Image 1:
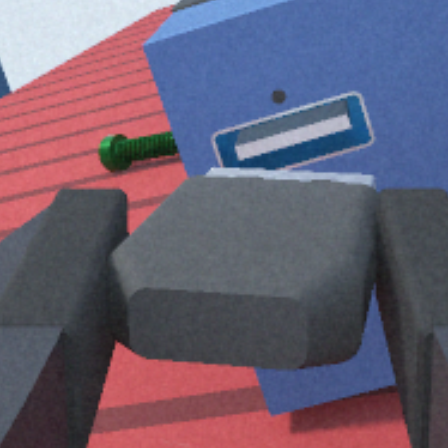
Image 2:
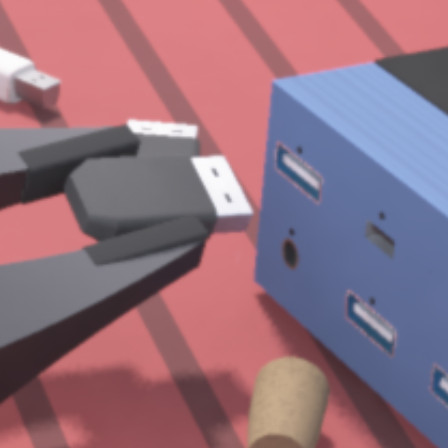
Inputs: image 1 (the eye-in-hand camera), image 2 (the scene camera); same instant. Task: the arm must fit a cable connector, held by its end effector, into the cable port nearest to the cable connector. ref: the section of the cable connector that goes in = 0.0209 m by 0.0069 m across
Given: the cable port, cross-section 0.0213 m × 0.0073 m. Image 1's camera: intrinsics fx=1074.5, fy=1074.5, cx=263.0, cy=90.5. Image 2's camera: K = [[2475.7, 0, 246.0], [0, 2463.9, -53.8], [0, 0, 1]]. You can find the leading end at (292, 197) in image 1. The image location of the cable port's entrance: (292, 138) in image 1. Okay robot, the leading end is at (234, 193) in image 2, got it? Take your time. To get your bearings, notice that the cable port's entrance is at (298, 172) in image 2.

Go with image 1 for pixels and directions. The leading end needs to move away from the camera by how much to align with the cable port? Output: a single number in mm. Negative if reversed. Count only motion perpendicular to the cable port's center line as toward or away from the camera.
-2.4
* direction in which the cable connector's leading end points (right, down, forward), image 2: [0.89, -0.01, 0.46]
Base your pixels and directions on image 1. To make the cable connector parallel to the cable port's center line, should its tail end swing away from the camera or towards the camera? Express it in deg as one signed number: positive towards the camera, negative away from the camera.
-2
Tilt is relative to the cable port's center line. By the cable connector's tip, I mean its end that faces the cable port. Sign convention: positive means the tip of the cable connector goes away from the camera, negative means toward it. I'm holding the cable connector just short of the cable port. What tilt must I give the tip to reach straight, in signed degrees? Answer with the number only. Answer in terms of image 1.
-2
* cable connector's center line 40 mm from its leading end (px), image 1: (225, 313)
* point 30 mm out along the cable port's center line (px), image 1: (283, 208)
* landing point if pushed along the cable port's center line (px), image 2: (297, 180)
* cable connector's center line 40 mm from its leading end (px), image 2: (89, 203)
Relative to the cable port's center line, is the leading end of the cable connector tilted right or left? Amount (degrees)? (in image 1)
right, 7°
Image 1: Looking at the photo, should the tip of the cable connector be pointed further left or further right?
It should be pointed further left.
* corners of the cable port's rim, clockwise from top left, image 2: (277, 142), (321, 177), (319, 203), (275, 167)
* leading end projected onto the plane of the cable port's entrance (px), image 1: (296, 155)
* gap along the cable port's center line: 18.6 mm
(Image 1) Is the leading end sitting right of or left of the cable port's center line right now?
right
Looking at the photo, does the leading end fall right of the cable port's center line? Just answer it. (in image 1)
yes
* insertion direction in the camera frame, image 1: [0.06, -0.22, 0.97]
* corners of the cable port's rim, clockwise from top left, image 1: (213, 136), (357, 93), (372, 141), (229, 183)
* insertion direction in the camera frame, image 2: [0.86, -0.13, 0.50]
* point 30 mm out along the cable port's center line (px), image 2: (196, 193)
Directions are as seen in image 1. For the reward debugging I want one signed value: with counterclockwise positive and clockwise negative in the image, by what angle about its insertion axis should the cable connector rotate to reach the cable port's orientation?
18°
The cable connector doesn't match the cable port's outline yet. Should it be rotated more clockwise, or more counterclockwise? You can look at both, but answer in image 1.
It should be rotated more counterclockwise.
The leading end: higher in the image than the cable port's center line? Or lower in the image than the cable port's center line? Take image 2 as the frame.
lower
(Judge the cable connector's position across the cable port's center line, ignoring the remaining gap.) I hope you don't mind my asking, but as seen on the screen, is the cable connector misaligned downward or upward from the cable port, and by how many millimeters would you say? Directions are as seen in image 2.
Downward, 2.1 mm
